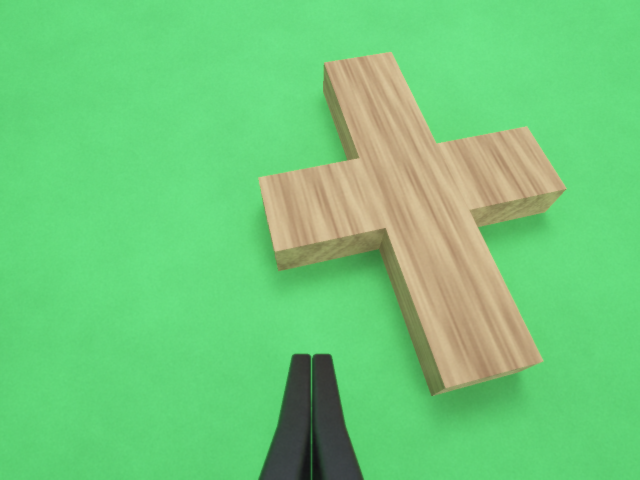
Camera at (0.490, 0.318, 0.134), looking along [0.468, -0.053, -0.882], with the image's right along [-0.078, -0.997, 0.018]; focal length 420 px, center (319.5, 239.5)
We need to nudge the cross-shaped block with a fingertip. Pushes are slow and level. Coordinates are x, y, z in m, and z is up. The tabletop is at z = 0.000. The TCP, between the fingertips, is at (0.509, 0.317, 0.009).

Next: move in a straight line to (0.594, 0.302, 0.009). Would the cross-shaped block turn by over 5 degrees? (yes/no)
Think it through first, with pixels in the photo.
The push goes from (311, 388) to (335, 152).
In the photo, it goes mostly up.
The center of mass is at (408, 195).
The push's line passes left of the center of mass.
Pushing up, left of the center of mass, turns it clockwise.
Answer: yes

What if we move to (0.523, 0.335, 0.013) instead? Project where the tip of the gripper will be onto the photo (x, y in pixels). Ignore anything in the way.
(244, 340)
